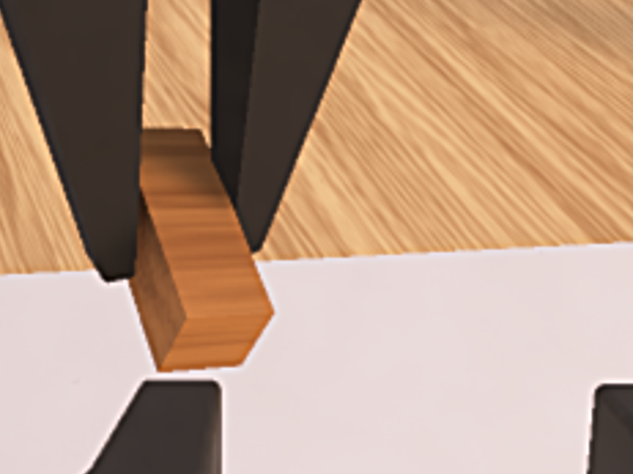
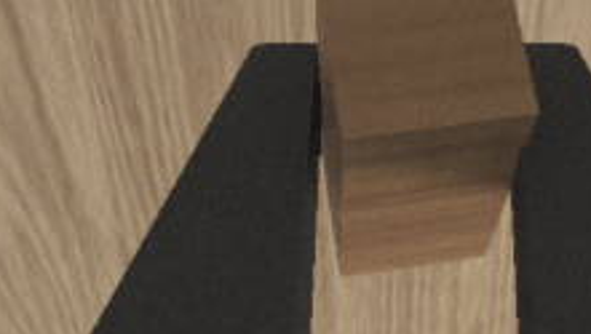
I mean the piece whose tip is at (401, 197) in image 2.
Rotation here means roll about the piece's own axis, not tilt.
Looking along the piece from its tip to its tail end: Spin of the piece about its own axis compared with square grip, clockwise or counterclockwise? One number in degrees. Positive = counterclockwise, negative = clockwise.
-10

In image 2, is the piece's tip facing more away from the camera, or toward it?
away

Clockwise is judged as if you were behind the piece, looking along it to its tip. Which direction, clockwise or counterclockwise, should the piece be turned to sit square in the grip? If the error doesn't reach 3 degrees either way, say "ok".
clockwise

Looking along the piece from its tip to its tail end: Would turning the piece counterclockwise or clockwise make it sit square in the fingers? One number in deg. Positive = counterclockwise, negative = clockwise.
10
